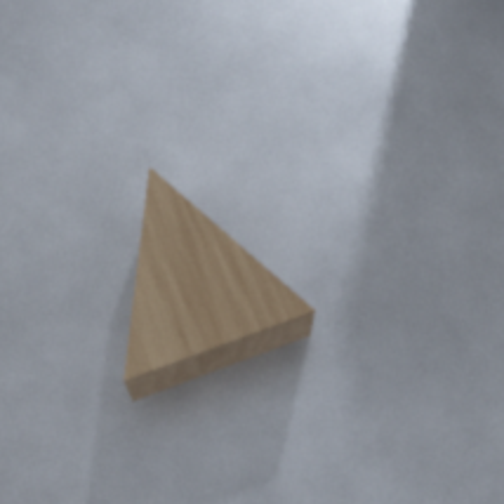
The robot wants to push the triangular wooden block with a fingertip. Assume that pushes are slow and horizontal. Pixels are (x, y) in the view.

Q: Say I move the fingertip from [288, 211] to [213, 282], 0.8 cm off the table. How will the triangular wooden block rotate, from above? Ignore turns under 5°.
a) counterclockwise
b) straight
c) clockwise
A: b
